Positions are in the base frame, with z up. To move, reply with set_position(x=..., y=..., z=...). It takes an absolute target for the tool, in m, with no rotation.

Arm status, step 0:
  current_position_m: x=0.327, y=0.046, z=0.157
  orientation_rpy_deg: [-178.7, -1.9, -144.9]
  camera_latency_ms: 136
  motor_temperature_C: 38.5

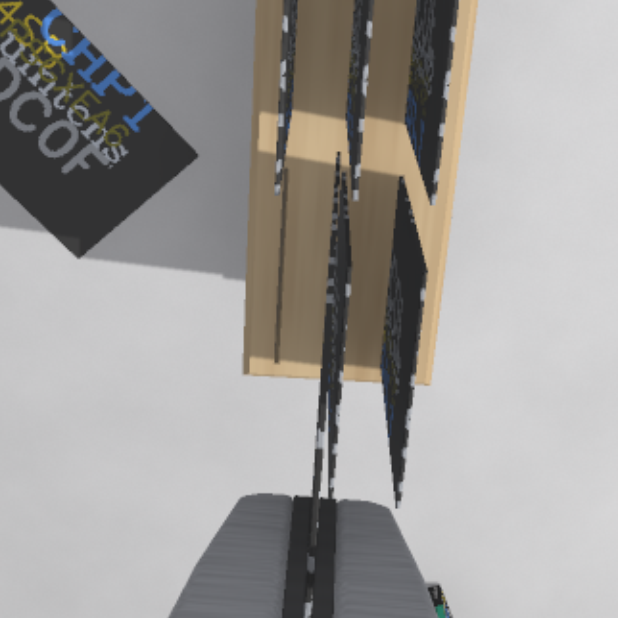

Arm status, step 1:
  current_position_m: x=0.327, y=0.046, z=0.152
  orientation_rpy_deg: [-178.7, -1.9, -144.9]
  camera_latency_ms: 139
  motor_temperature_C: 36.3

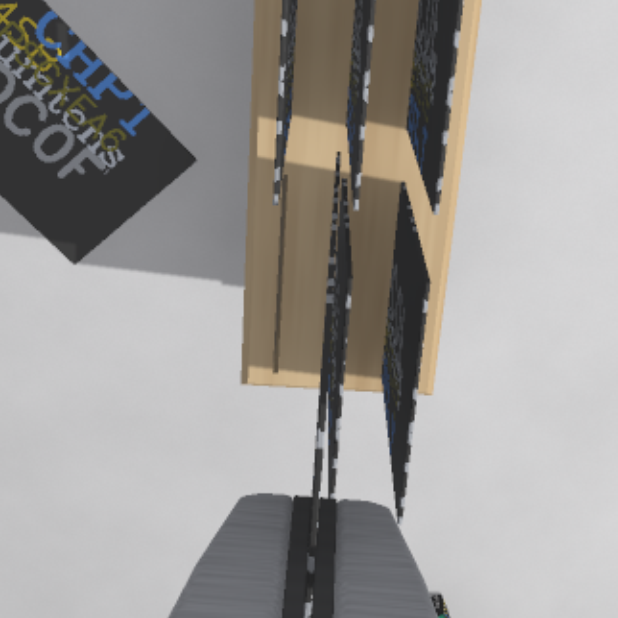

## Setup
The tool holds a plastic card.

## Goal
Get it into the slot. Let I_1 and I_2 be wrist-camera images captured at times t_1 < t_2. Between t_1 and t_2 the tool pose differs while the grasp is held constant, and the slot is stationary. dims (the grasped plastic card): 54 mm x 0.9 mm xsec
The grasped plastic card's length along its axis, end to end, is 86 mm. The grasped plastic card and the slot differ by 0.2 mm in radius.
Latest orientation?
[-178.7, -1.9, -144.9]
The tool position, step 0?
x=0.327, y=0.046, z=0.157
